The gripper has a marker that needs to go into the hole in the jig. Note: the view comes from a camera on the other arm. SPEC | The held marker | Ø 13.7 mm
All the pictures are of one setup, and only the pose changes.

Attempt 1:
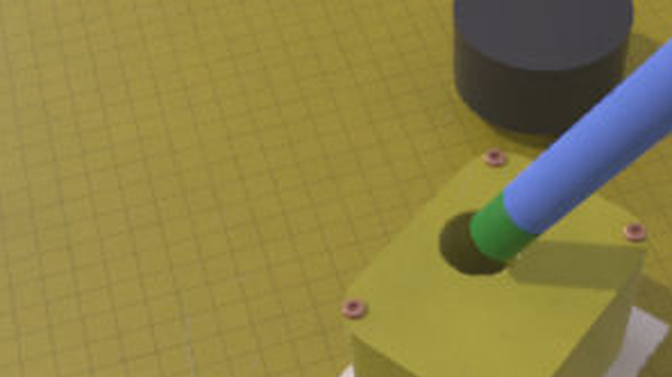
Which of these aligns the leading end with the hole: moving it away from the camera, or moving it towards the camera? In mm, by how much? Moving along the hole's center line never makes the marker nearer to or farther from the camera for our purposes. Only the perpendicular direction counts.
5.3 mm away
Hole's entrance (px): [480, 242]
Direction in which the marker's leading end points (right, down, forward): [-0.53, 0.39, 0.75]
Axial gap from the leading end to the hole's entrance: 8.7 mm

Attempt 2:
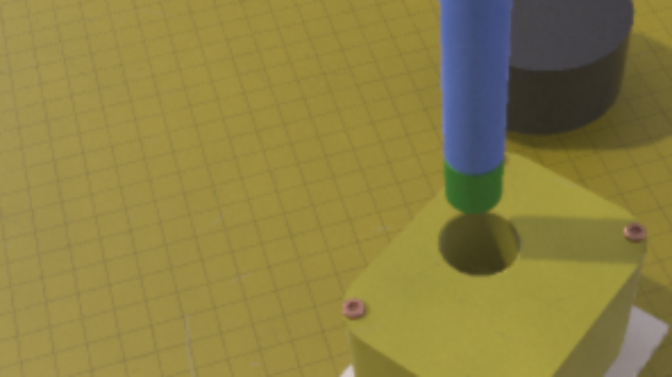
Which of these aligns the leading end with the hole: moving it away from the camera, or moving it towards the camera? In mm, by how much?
2.2 mm towards
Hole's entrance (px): [480, 242]
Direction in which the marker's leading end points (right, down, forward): [0.01, 0.53, 0.85]
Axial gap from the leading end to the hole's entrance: 15.6 mm

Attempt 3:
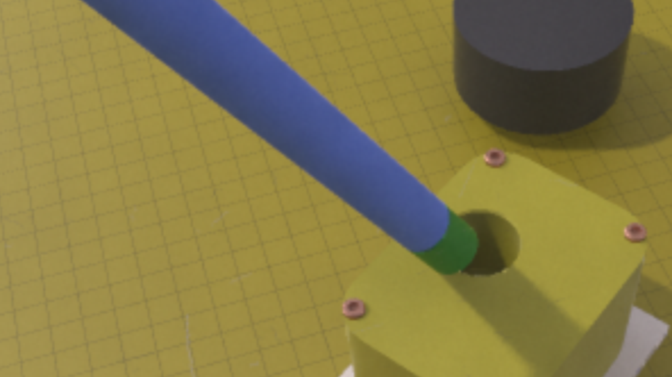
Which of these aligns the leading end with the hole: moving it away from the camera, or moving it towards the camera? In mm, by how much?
6.5 mm away
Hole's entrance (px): [480, 242]
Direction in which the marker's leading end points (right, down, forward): [0.49, 0.33, 0.81]
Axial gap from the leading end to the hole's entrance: 4.9 mm

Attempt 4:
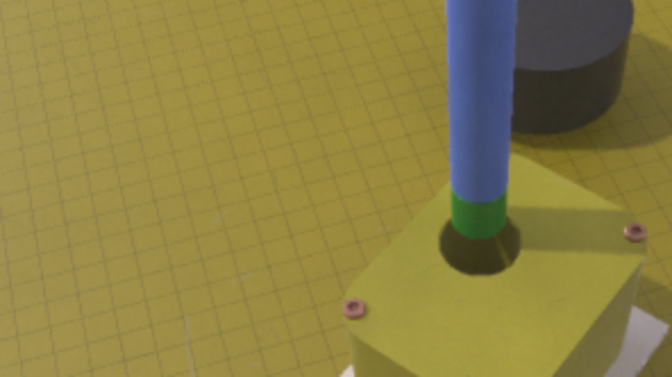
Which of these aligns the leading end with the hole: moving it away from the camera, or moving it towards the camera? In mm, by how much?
5.1 mm towards
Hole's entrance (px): [480, 242]
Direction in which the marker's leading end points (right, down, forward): [0.01, 0.53, 0.85]
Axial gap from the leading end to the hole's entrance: 2.6 mm

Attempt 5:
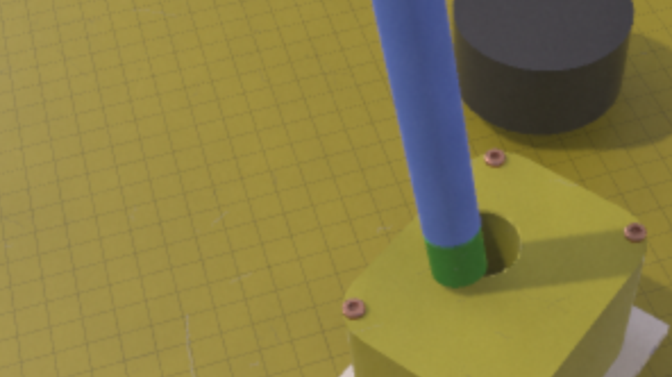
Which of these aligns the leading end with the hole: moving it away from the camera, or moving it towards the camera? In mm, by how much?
9.7 mm away
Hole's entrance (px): [480, 242]
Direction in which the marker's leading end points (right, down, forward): [0.13, 0.65, 0.75]
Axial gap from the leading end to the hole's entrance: 1.3 mm

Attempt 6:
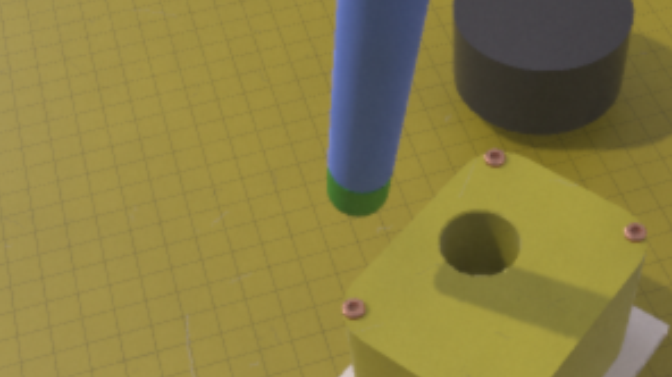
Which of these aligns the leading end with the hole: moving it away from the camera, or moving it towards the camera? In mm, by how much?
6.5 mm away
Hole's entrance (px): [480, 242]
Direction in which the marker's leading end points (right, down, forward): [-0.14, 0.25, 0.96]
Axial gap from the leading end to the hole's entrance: 29.5 mm

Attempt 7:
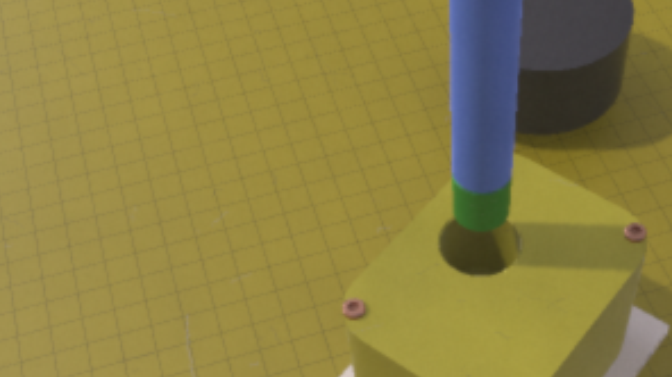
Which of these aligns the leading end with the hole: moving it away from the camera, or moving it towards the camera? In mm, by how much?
0.0 mm
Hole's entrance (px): [480, 242]
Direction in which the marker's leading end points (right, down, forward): [0.01, 0.53, 0.85]
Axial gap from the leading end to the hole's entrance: 11.9 mm
